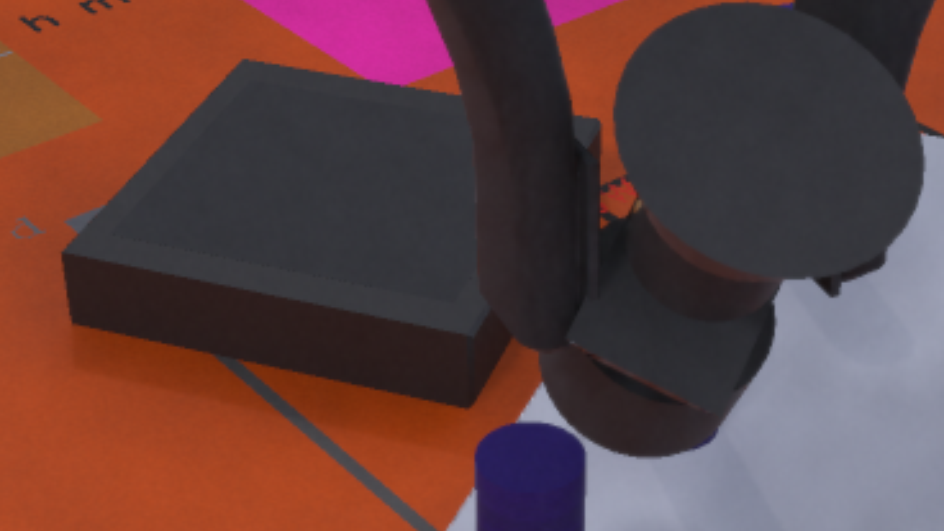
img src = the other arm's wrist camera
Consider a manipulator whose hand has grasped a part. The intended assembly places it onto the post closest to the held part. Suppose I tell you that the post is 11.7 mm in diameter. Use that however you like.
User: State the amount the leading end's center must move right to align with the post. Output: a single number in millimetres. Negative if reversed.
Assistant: -10.9
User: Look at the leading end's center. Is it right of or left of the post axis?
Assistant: right
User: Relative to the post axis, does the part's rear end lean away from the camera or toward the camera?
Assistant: toward
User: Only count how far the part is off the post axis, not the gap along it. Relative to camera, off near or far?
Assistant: Far
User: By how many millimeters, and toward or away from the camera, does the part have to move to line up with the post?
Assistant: 4.3 mm toward the camera.
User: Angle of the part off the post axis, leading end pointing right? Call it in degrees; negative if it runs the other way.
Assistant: -12
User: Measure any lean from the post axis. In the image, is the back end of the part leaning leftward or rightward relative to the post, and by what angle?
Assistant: Rightward, 12°
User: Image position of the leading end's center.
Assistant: (637, 364)
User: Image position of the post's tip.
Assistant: (530, 456)
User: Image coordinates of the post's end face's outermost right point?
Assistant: (586, 458)
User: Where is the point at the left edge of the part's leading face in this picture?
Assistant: (538, 352)
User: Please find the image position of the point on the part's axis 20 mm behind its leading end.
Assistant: (688, 277)
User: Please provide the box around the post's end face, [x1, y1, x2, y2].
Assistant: [474, 421, 586, 492]
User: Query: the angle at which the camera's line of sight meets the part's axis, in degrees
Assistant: 29
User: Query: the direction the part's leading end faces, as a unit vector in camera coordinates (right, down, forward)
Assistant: [-0.17, 0.47, 0.87]
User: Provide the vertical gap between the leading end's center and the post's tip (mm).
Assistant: 9.2
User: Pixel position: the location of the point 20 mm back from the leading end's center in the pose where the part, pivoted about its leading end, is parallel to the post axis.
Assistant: (644, 201)
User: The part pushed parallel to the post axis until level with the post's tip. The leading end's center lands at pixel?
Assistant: (634, 434)
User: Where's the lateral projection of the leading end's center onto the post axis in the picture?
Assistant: (531, 386)
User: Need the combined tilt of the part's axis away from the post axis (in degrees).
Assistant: 30
